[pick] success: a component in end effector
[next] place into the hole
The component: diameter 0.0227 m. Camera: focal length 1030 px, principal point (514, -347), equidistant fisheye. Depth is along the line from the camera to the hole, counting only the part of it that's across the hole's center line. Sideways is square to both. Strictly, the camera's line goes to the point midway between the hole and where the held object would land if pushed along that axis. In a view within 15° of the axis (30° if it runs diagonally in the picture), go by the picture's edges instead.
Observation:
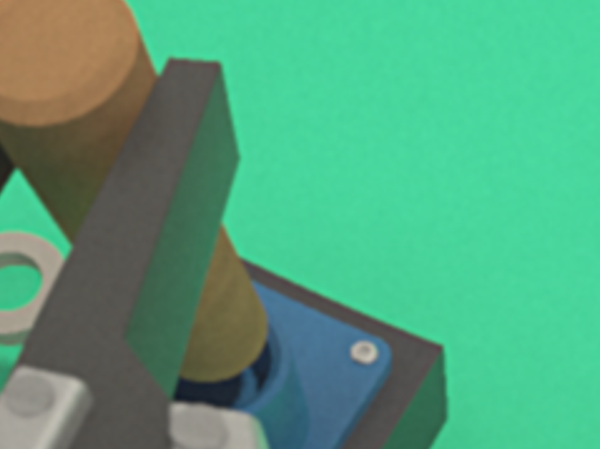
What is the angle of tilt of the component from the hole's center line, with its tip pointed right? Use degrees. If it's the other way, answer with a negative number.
+5

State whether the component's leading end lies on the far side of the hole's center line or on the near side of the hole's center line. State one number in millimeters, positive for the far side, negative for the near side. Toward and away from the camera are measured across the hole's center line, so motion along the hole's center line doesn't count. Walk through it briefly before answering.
Tip at (208, 329), hole at (208, 354)
Gap along the axis ≈ 8.3 mm
Pushed straight in, it lands at (216, 350)
Its miss has a component of 1.6 px to the far side
Scale that way ≈ 4.37 px/mm
Offset = 1.6 / 4.37 = 0.4 mm
So: +0.4

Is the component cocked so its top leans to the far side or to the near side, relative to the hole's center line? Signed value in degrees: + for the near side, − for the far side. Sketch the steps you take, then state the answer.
If it were straight, the component would be seen about 33° from end-on
It's seen about 25° from end-on
Its top leans 33 - 25 = 8° to the near side, so its tip points to the far side
So: +8

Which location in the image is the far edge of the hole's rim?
(190, 307)

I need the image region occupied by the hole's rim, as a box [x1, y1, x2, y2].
[146, 305, 270, 407]

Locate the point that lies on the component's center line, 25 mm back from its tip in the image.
(174, 275)

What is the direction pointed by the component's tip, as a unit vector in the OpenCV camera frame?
[0.00, 0.85, 0.52]

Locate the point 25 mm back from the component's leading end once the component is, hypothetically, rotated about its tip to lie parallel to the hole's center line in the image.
(182, 254)
